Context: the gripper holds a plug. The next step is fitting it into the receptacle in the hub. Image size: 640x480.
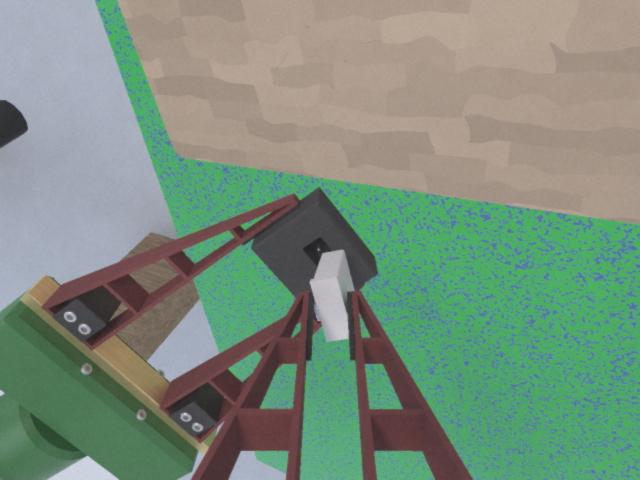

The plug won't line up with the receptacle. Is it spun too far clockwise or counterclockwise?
It's spun 22° too far clockwise.
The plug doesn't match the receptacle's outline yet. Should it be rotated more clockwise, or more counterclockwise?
It should be rotated more counterclockwise.
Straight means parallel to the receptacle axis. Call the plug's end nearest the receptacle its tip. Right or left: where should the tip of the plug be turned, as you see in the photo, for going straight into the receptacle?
left
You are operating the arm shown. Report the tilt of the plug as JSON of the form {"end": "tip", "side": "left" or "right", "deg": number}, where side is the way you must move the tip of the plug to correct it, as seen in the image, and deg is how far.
{"end": "tip", "side": "left", "deg": 7}
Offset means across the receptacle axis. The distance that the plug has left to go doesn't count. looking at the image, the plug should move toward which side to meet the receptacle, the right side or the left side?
the left side
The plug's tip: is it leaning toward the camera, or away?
away
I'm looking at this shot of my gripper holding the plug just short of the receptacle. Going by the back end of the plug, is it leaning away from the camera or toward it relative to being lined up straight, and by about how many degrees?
Toward the camera, 5°
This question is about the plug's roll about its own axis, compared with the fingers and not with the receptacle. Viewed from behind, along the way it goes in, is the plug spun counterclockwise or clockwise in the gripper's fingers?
counterclockwise
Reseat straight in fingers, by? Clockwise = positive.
+14°
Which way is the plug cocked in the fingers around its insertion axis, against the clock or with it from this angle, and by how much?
Against the clock, 14°
